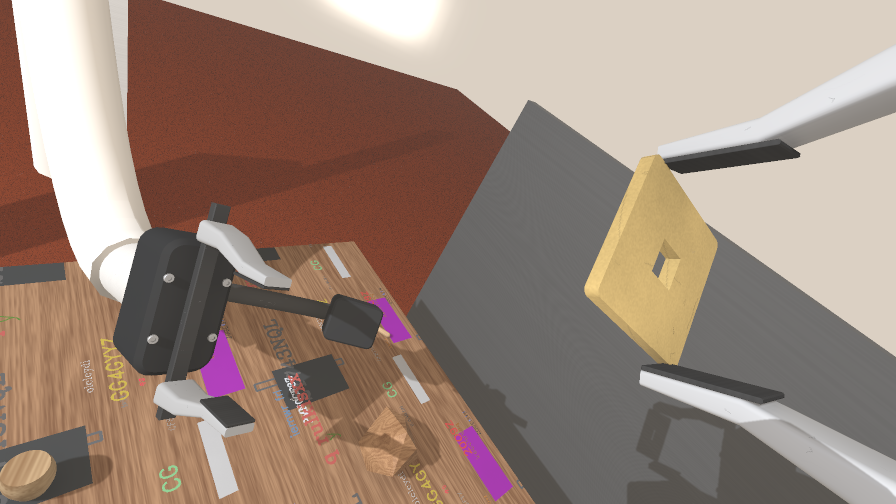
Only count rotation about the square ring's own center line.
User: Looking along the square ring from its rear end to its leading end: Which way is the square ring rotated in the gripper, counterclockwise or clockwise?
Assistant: clockwise
